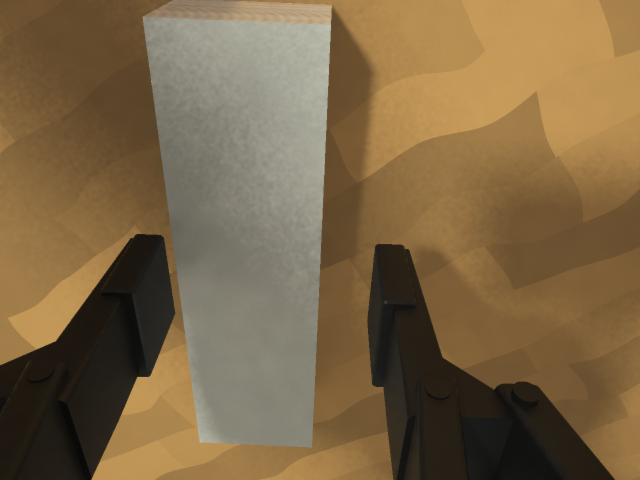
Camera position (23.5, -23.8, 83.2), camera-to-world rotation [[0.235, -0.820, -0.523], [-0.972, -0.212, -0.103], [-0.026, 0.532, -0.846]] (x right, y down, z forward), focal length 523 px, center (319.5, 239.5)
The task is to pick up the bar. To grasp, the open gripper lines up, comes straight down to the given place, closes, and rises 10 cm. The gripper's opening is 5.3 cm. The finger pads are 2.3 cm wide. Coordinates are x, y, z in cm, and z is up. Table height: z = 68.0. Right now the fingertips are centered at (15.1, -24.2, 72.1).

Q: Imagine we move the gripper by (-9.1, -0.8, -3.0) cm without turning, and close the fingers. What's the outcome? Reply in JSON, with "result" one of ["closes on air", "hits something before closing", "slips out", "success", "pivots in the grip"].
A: {"result": "success"}
